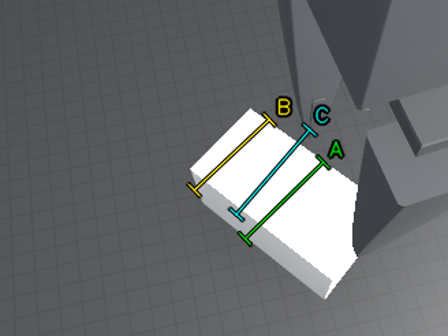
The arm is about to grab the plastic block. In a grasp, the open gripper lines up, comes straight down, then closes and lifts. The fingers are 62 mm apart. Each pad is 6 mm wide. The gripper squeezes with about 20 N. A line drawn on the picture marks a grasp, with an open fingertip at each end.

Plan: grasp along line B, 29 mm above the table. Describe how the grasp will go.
It's held firmly, and lifts cleanly.
